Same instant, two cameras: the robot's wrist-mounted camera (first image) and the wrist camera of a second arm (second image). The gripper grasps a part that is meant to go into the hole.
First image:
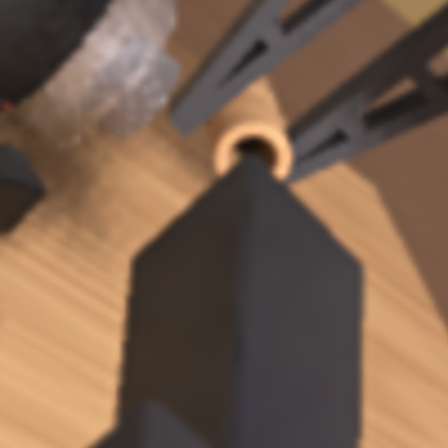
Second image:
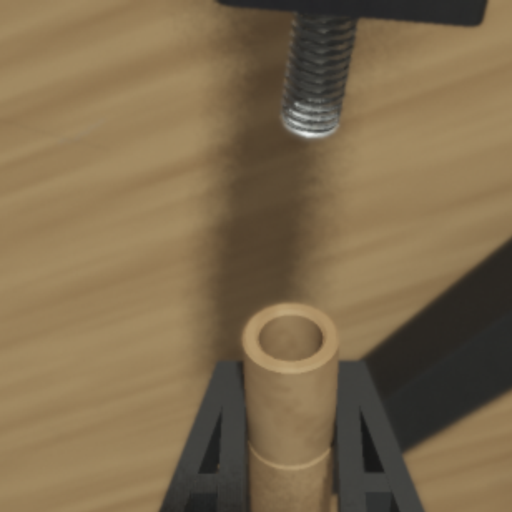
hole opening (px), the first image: (253, 159)
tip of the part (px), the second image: (309, 121)
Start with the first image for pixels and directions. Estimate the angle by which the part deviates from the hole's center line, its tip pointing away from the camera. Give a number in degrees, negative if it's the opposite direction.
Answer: +6
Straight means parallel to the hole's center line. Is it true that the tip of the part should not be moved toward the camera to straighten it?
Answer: No
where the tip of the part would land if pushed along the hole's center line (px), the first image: (234, 160)
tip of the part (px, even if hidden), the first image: (249, 228)
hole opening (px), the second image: (290, 334)
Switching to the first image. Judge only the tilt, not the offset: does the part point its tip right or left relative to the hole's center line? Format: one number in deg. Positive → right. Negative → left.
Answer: +5
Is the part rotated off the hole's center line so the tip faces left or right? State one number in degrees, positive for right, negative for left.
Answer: +5
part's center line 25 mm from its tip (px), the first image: (246, 288)
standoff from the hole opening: 27 mm
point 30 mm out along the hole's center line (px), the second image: (290, 106)
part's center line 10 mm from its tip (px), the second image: (325, 22)
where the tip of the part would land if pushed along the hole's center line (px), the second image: (306, 321)
